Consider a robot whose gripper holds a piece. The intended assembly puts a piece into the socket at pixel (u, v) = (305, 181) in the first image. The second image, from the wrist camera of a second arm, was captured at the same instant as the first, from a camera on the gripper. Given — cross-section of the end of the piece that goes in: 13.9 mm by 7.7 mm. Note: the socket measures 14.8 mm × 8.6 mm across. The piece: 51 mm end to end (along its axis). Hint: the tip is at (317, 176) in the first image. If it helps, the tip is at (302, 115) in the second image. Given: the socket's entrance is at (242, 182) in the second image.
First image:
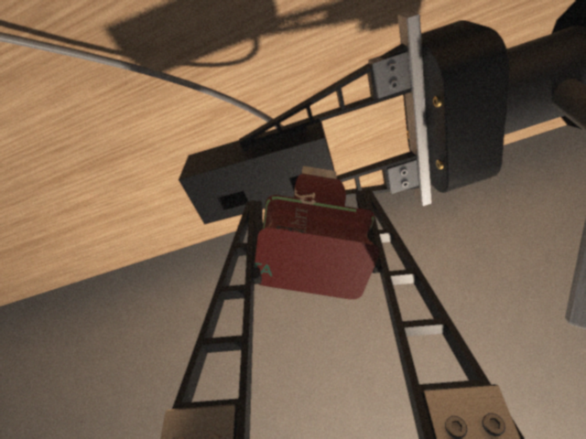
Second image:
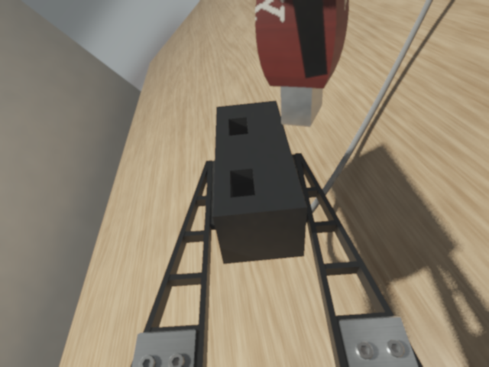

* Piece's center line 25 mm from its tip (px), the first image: (316, 213)
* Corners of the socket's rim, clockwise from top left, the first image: (288, 177), (317, 170), (321, 184), (293, 191)
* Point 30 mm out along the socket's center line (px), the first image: (308, 216)
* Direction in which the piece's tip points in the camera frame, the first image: [0.08, -0.63, 0.77]
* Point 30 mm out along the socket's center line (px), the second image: (232, 105)
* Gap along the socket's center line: 29.5 mm
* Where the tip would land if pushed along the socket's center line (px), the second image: (299, 194)
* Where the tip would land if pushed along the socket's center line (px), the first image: (313, 143)
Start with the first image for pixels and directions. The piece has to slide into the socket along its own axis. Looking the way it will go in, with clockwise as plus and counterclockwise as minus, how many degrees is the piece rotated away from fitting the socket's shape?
+25.4°
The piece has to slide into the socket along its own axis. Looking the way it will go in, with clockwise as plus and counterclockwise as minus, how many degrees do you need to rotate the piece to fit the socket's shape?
-25.4°
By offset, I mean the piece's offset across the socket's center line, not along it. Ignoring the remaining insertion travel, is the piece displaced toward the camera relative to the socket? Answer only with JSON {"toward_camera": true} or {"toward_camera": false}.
{"toward_camera": true}
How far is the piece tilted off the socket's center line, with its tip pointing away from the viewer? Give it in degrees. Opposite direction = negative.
-0.8
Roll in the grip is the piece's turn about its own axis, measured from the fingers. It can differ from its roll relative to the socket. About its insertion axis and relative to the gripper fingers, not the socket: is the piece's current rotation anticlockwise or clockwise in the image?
clockwise
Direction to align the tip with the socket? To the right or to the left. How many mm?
Left, 6.0 mm
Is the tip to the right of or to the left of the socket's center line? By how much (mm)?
Right, 6.0 mm
